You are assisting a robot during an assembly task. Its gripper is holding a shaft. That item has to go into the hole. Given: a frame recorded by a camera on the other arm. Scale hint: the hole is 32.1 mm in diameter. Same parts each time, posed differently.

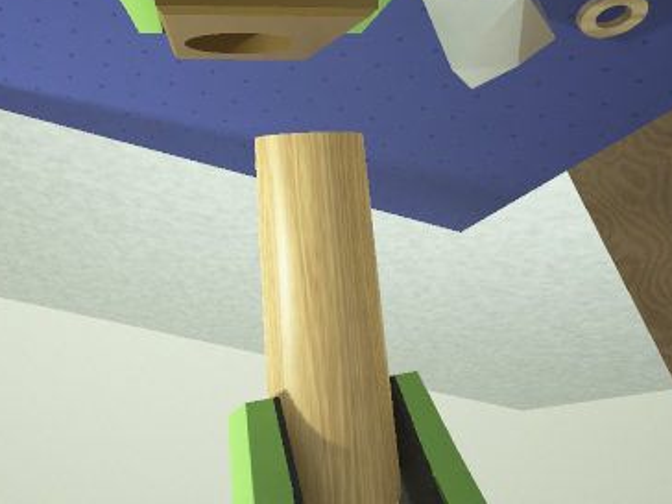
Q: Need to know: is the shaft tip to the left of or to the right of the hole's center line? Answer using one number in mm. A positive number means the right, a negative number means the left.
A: 20
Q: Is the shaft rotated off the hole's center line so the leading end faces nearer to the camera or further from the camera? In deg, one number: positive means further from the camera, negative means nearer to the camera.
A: 5

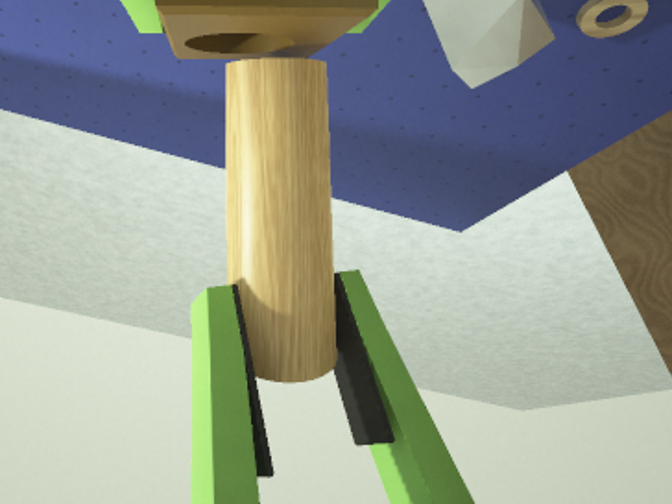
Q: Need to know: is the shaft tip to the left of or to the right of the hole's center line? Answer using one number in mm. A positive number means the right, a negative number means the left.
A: 11
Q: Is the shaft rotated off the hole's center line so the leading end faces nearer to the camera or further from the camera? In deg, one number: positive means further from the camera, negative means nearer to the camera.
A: -1

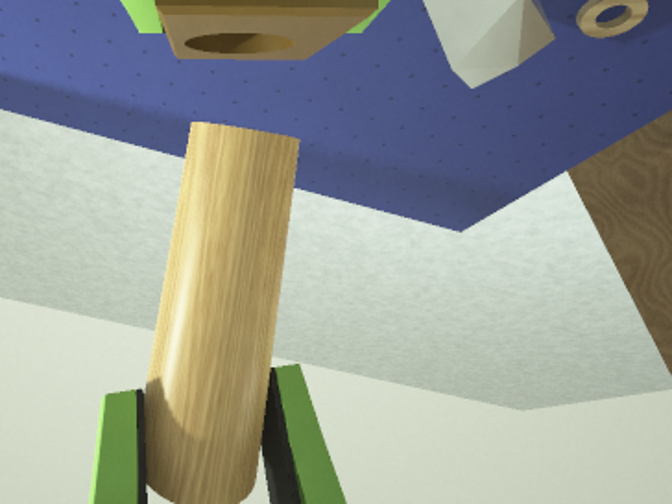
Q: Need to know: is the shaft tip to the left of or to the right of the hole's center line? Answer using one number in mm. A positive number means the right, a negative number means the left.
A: 2
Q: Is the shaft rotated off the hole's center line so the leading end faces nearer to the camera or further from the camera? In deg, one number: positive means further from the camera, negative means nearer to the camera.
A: 2

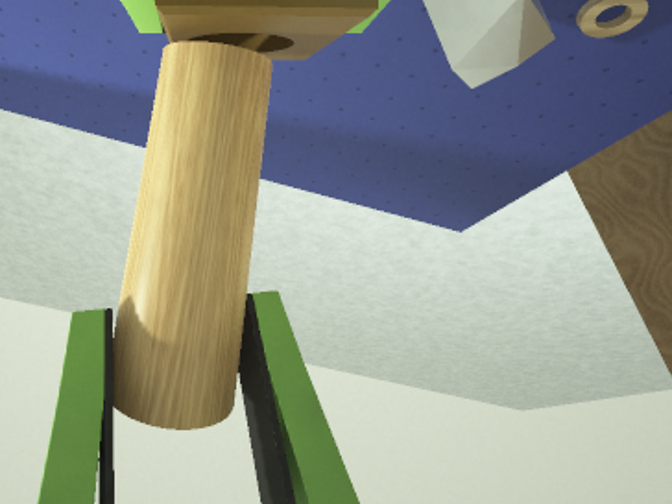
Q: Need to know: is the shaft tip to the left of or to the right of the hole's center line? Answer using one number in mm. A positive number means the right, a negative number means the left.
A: -6
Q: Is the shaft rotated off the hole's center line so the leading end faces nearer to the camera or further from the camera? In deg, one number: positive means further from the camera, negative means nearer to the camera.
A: 5

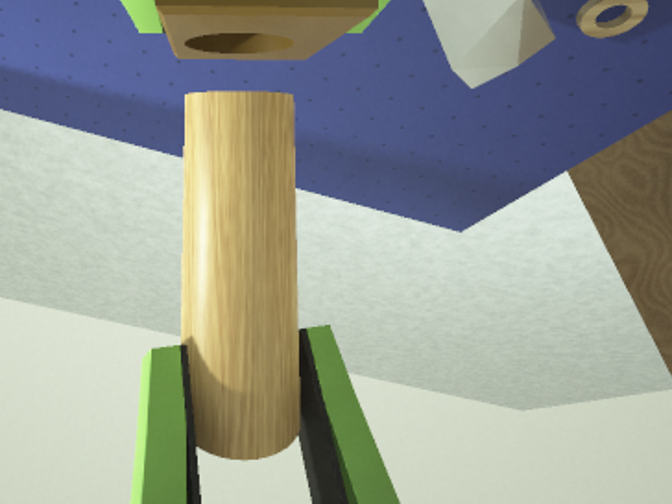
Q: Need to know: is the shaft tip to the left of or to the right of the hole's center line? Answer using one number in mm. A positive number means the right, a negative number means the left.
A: 0
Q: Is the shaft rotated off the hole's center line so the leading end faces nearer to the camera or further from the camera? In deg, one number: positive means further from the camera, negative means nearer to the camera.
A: 0

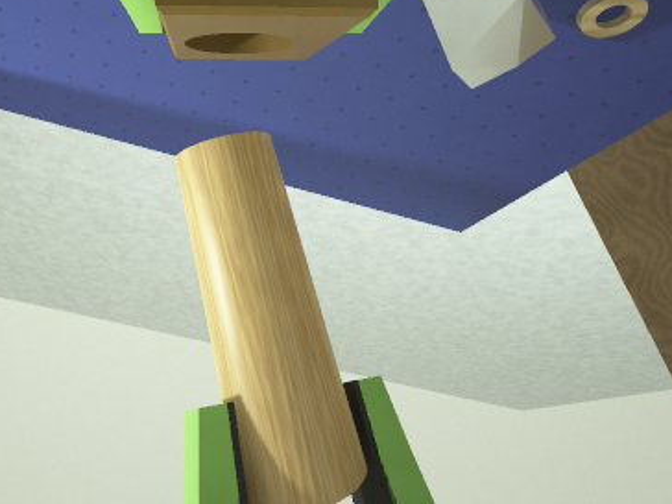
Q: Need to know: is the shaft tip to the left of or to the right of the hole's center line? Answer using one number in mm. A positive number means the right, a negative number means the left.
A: -5
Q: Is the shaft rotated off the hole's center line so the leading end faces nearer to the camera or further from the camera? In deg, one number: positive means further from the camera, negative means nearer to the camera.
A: 15

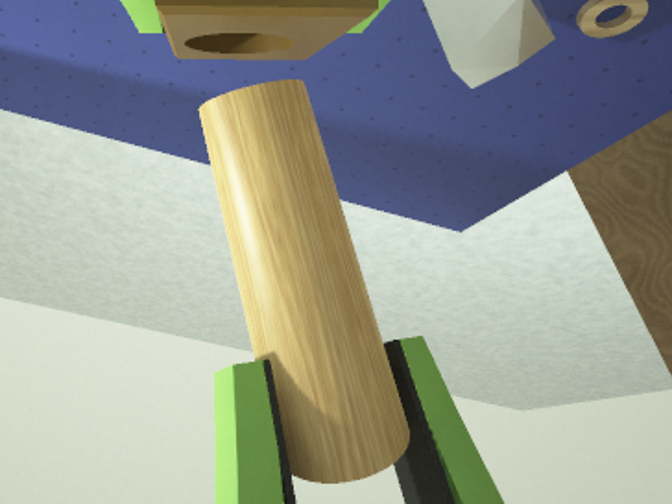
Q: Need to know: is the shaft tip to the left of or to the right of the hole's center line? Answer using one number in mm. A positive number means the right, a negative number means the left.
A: 4
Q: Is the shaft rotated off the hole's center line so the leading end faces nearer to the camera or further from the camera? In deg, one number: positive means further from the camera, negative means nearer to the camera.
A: 7
